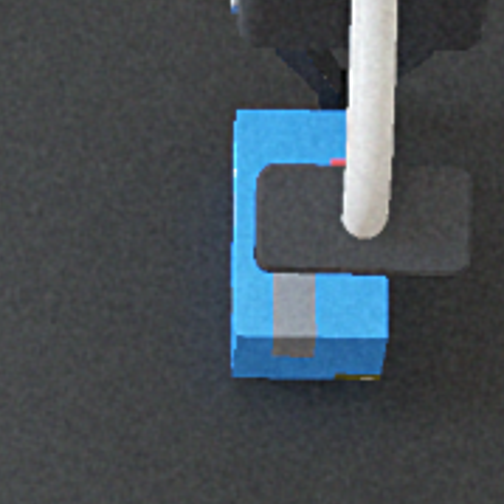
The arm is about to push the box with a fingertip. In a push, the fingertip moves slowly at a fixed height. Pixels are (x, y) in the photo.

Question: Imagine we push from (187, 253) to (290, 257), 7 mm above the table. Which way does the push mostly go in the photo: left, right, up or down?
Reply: right

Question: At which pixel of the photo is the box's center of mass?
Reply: (307, 244)

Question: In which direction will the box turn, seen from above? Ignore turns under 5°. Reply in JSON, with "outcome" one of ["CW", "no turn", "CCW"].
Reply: {"outcome": "no turn"}
